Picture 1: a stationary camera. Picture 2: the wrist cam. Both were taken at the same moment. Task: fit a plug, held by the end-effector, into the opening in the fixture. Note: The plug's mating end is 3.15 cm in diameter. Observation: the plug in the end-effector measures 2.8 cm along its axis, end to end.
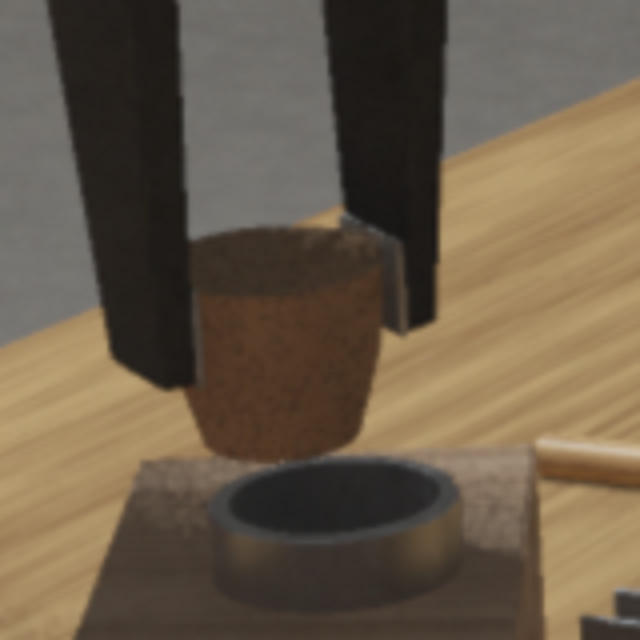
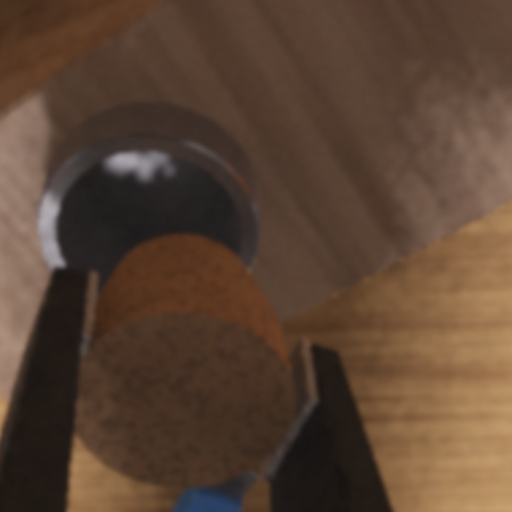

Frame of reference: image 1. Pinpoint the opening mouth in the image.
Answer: [334, 496]
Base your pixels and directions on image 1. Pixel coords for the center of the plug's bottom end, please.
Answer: [282, 434]
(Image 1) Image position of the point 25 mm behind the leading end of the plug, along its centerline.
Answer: [271, 280]
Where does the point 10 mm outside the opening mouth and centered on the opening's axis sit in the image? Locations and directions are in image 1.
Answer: [330, 436]
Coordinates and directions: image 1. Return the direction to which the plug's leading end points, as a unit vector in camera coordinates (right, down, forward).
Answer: [-0.02, 0.94, 0.33]
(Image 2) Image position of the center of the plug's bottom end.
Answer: [181, 296]
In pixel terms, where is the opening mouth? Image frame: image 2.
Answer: [148, 236]
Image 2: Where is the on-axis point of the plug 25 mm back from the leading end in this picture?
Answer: [181, 391]
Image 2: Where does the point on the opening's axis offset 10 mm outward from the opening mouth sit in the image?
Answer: [145, 269]
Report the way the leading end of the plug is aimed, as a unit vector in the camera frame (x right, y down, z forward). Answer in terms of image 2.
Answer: [0.00, -0.63, 0.78]
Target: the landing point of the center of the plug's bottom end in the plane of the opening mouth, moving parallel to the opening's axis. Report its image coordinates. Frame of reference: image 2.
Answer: [183, 257]
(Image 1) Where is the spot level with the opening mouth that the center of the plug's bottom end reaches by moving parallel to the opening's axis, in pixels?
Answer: [287, 504]
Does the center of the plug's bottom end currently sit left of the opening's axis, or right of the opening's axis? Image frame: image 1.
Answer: left
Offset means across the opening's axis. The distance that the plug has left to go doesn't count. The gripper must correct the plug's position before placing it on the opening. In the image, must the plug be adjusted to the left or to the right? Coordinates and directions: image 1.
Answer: To the right
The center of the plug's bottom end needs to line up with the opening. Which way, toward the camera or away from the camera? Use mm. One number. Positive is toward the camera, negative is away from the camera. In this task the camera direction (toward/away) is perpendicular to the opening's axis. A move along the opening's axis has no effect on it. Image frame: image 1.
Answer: -1.7
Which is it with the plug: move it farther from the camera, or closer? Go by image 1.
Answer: Move it farther from the camera, 1.7 mm.
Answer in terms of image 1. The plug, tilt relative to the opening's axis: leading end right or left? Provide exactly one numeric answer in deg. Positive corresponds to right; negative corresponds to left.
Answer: 0
